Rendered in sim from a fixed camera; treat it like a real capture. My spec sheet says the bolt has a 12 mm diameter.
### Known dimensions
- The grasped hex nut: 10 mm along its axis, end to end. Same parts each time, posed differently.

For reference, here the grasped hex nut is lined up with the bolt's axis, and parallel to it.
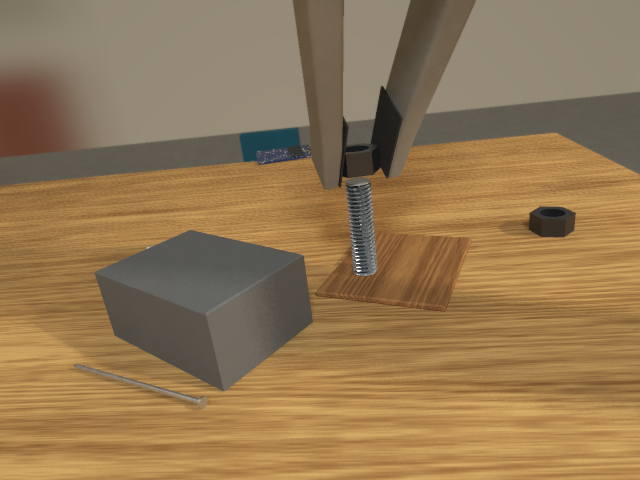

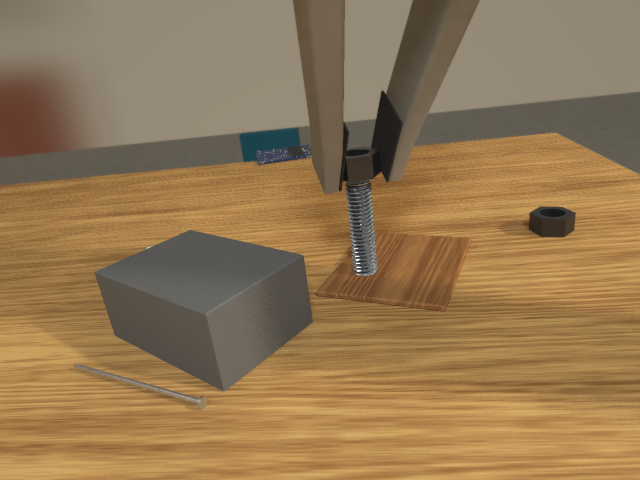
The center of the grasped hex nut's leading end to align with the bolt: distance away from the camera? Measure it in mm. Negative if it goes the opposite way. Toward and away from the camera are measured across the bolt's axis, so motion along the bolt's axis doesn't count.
0.1

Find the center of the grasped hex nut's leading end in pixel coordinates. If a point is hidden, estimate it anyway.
x=357, y=175

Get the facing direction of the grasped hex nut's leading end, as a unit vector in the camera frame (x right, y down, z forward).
[0.12, 0.92, 0.38]

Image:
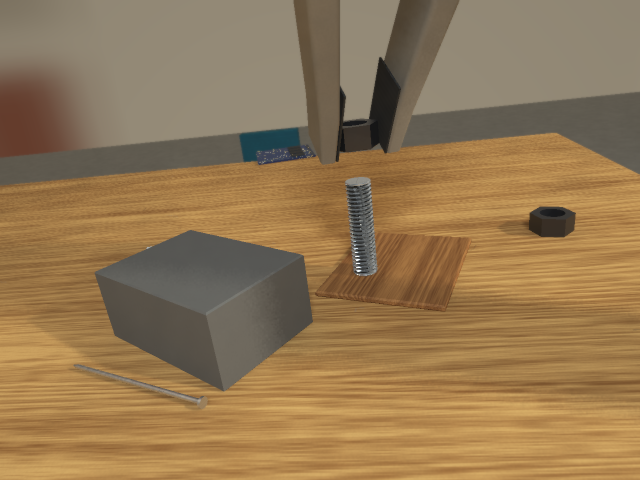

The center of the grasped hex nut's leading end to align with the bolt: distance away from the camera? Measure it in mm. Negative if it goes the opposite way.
-0.1

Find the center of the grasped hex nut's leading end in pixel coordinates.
x=354, y=146

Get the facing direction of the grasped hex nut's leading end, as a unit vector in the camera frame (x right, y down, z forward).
[0.12, 0.92, 0.38]
